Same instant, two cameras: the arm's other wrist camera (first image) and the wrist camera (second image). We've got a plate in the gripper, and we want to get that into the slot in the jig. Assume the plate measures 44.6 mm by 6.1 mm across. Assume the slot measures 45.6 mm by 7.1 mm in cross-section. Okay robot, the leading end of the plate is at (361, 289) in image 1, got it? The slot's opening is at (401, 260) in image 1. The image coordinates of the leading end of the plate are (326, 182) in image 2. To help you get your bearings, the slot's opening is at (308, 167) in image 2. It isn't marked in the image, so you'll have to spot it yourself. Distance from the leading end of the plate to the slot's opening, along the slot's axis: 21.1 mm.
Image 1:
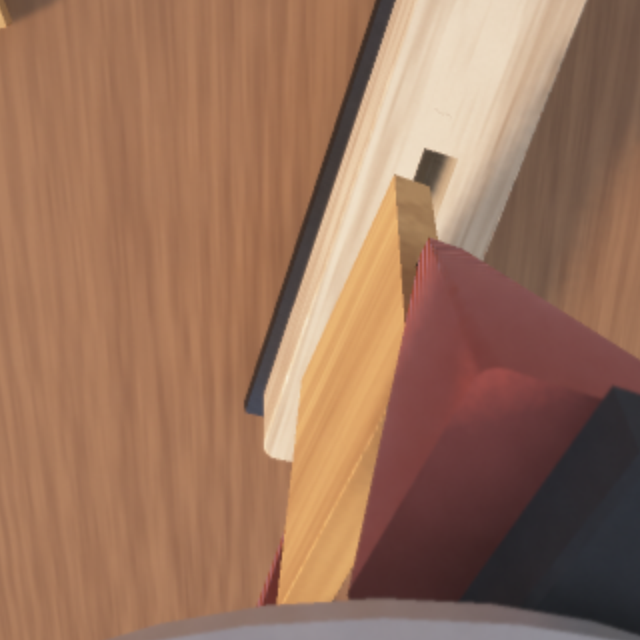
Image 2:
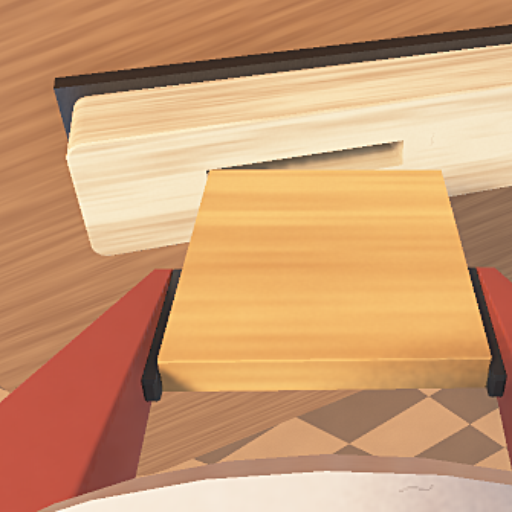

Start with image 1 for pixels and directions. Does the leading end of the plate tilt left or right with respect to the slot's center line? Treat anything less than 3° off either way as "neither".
Right

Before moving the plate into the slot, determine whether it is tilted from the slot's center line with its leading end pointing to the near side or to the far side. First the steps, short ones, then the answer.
Leading end at (361, 289)
30 mm back along its center line: (359, 412)
If it were straight, that would be at (385, 374)
The difference has a component of 29.2 px to the far side
At about 6.43 px/mm, that's 29.2 / 6.43 = 4.5 mm
Its rear end leans asin(4.5 / 30) = 9° that way, so its leading end points to the near side
Answer: Near side

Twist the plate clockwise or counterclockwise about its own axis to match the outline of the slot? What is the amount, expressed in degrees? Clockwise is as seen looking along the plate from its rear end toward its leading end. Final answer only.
2° counterclockwise

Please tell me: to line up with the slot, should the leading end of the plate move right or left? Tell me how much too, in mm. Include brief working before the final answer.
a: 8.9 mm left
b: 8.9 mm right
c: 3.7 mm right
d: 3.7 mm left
Leading end at (361, 289), slot at (401, 260)
Gap along the axis ≈ 21.1 mm
Pushed straight in, it lands at (349, 248)
Its miss has a component of 45.1 px left
Scale that way ≈ 5.06 px/mm
Offset = 45.1 / 5.06 = 8.9 mm
Answer: b

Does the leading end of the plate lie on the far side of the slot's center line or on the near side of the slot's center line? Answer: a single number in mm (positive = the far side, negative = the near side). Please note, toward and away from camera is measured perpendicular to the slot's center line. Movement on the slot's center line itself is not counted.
-6.4

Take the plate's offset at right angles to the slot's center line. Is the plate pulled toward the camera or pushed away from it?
pulled
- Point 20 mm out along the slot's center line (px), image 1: (420, 300)
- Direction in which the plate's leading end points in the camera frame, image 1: [-0.03, -0.51, 0.86]
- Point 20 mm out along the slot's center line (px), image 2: (329, 221)
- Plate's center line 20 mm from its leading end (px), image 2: (326, 247)
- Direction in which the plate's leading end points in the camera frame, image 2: [-0.03, -0.51, 0.86]
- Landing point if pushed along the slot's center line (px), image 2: (304, 127)
